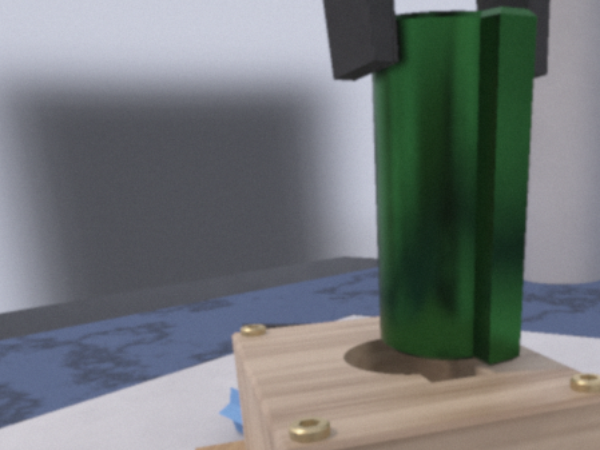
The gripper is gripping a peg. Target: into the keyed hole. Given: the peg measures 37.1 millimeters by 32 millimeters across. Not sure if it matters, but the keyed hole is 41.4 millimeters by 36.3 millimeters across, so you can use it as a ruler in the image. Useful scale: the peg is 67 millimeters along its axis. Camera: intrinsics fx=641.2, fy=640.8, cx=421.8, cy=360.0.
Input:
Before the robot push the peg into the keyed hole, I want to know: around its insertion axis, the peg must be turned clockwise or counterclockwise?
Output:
Clockwise
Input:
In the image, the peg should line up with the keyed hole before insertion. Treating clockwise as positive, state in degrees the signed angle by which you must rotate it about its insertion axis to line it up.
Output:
+12°
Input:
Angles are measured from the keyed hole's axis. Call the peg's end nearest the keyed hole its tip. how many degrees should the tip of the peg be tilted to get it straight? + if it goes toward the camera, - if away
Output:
+5°
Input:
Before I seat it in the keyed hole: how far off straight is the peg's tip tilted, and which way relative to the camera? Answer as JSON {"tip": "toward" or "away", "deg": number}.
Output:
{"tip": "away", "deg": 5}
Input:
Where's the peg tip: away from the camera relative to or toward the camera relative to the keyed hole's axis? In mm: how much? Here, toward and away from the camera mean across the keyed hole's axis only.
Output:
Away, 1.1 mm
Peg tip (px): (447, 338)
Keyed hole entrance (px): (420, 352)
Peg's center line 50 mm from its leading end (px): (449, 112)
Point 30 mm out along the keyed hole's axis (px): (415, 223)
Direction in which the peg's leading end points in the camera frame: [0.01, 0.93, 0.36]
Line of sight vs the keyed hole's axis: 75°
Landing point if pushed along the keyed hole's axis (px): (448, 350)
